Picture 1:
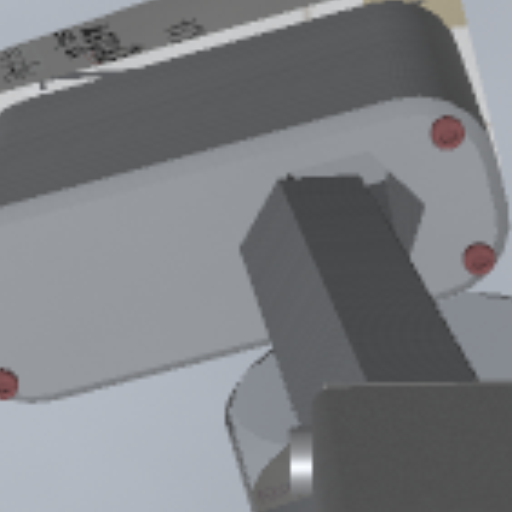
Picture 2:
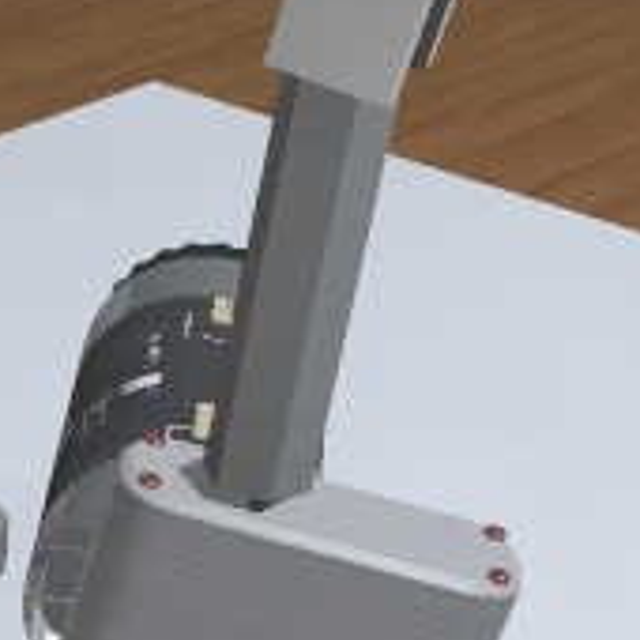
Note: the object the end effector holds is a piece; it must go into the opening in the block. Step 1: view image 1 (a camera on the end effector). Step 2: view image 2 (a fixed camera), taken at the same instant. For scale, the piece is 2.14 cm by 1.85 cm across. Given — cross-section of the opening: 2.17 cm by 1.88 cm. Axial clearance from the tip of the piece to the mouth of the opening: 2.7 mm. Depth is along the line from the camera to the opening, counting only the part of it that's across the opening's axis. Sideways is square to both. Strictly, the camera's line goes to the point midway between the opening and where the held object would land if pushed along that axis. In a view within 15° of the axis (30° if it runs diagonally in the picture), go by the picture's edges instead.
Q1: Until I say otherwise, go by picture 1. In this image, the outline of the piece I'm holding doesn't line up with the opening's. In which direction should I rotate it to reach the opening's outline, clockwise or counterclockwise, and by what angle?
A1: Counterclockwise, 15°.

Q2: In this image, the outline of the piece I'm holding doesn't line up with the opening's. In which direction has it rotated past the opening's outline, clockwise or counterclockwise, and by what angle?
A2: Clockwise, 15°.

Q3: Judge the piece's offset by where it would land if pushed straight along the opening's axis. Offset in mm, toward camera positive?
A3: -1.0 mm

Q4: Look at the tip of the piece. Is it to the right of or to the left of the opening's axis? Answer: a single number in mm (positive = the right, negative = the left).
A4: -3.9

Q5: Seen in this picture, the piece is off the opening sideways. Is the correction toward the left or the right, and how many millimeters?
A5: Toward the right, 3.9 mm

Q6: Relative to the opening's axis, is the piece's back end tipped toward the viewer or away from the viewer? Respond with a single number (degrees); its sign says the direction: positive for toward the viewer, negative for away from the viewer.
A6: 1

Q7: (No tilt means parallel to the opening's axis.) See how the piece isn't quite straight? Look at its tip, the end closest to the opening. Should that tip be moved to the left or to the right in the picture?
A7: Right
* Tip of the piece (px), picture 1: [319, 243]
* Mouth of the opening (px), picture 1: [346, 226]
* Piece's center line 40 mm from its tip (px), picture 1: [372, 360]
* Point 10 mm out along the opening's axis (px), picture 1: [350, 254]
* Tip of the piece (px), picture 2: [256, 477]
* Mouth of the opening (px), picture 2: [231, 484]
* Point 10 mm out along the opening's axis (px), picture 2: [248, 439]
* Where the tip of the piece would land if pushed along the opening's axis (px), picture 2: [252, 488]
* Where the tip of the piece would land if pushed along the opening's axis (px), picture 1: [318, 236]

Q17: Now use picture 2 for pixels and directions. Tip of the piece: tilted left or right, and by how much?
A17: Right by 7°

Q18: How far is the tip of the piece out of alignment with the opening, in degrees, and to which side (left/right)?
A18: 7 degrees, right
